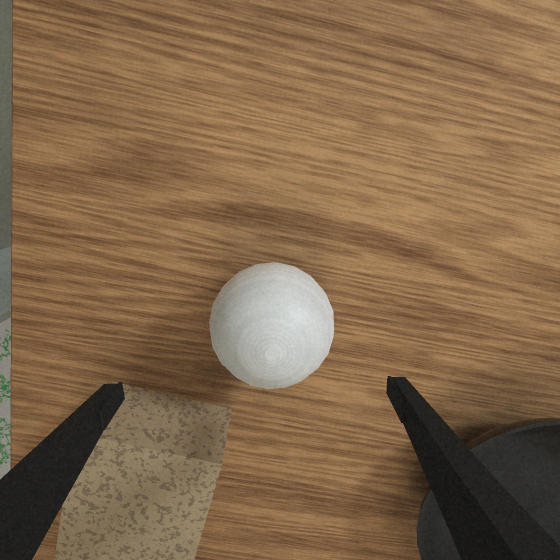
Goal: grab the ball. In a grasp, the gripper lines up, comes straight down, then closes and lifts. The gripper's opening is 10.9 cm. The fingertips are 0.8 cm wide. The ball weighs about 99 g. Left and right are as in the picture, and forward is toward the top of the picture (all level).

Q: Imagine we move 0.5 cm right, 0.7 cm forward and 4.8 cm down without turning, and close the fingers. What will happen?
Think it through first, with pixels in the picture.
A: Open fingertips: (167, 326) and (371, 322)
Their height above the table: 4.1 cm
Way in: clear.
The fingers overlap it by 2.7 cm from their tips.
Width at the pads: 6.5 cm
Once gripped, the pads press on it about 10° from head-on.
Weight: about 99 g
Center of mass: (272, 324), 0.4 cm horizontally from the middle of where it's gripped
The pads can hold that.
Answer: It's held firmly, and lifts cleanly.
